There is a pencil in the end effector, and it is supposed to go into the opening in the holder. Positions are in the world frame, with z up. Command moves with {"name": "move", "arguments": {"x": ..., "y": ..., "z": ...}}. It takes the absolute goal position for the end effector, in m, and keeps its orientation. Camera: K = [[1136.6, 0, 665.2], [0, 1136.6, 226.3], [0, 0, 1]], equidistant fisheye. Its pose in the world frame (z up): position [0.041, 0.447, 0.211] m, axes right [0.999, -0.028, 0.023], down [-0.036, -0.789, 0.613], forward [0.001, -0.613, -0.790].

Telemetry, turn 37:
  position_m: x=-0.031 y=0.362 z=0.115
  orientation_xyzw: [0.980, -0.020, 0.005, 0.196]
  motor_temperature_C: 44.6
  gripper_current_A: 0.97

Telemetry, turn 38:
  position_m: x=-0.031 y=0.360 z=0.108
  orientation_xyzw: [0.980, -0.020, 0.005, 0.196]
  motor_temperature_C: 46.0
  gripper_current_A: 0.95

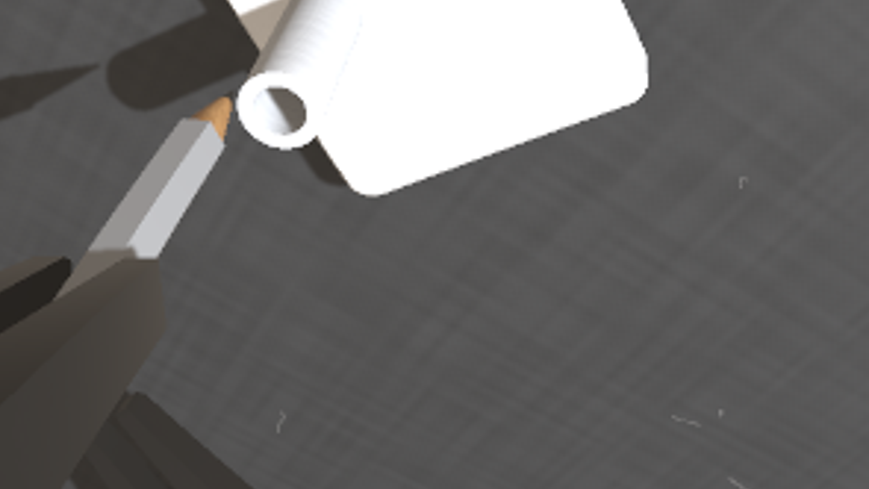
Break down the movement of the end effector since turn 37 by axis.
x=0.000 y=-0.002 z=-0.007
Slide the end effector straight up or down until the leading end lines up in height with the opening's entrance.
{"name": "move", "arguments": {"x": -0.031, "y": 0.360, "z": 0.107}}
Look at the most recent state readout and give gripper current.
0.95 A
